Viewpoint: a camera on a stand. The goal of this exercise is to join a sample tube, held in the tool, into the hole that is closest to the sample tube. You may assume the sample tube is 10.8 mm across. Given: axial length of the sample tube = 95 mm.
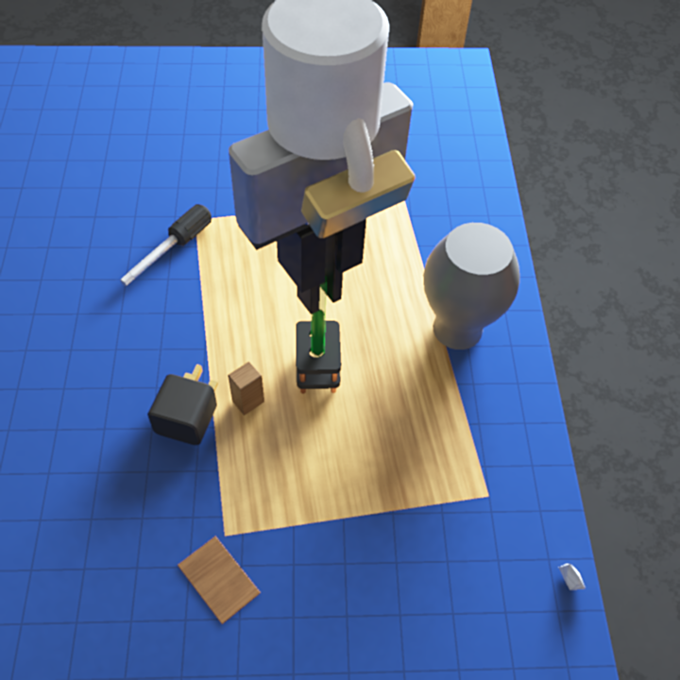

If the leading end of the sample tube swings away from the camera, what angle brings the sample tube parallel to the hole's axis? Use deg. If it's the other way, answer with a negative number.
0.2
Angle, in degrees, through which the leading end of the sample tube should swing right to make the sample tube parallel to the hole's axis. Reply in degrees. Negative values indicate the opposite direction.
0.3
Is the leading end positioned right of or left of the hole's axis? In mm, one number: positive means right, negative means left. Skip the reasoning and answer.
0.5
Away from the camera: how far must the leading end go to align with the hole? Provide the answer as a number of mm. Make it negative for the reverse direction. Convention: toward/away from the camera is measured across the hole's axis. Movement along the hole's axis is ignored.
0.8
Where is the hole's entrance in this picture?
[317, 351]
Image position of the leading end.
[317, 352]
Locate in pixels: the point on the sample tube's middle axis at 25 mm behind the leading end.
[318, 334]
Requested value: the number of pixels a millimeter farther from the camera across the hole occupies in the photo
1.0
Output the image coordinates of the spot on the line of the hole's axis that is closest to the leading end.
[317, 351]
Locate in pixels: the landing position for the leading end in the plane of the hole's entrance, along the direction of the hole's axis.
[317, 352]
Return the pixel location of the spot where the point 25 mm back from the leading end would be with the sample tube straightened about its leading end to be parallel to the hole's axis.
[317, 334]
